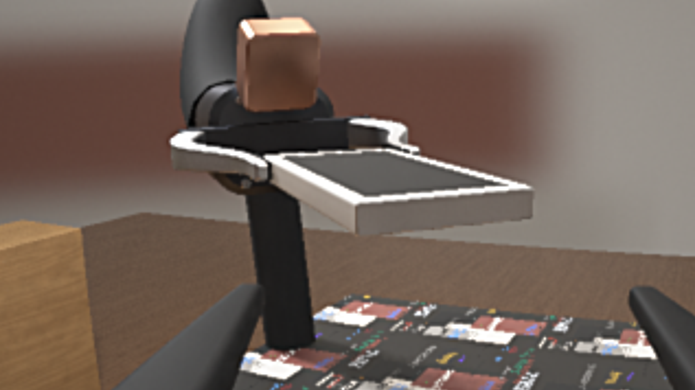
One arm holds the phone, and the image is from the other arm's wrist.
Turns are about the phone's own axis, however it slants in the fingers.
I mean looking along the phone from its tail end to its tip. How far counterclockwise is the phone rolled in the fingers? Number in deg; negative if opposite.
1.7
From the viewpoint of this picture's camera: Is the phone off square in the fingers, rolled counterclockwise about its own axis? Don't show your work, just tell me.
No
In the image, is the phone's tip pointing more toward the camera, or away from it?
Toward
